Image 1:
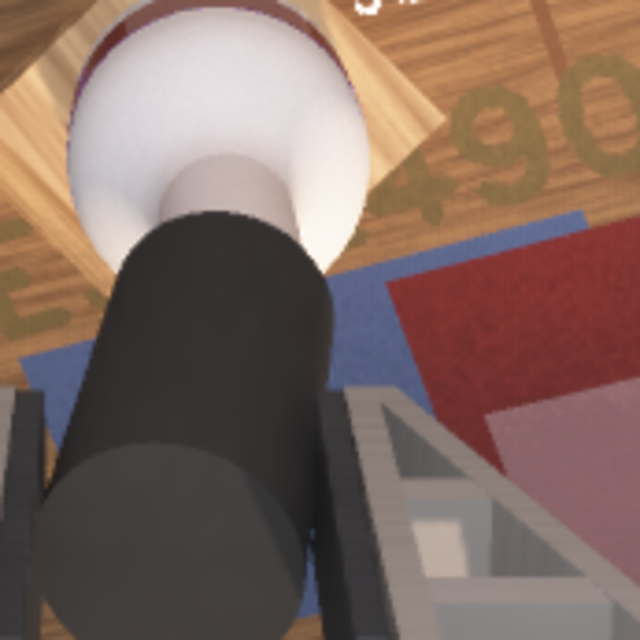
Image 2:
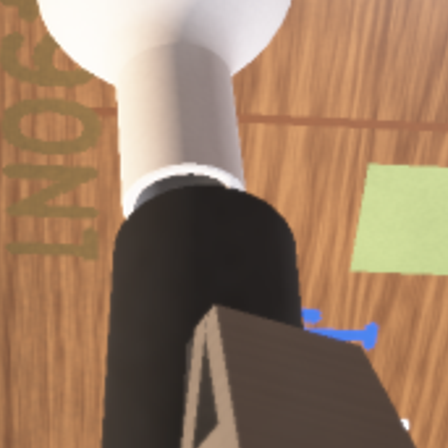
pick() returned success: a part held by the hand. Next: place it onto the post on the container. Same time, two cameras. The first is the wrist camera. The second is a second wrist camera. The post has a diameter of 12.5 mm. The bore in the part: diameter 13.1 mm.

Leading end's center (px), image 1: (222, 310)
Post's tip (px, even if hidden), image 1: (235, 290)
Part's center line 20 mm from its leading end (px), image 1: (190, 461)
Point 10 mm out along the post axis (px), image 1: (242, 340)
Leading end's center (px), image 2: (204, 253)
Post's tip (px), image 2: (185, 205)
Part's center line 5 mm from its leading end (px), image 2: (205, 289)
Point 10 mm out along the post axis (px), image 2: (192, 288)
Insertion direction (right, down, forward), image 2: [-0.08, -0.74, 0.66]
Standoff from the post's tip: 6.5 mm
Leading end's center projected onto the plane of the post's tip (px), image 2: (199, 199)
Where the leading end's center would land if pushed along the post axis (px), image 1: (219, 279)

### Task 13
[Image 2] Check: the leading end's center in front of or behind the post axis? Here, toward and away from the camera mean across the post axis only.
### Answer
In front

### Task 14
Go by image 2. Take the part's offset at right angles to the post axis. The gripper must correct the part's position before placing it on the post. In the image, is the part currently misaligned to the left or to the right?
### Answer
To the right

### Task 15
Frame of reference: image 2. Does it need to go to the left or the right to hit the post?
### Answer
left

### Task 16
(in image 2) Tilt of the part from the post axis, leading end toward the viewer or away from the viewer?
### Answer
Away

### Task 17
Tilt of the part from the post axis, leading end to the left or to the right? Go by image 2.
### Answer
Right
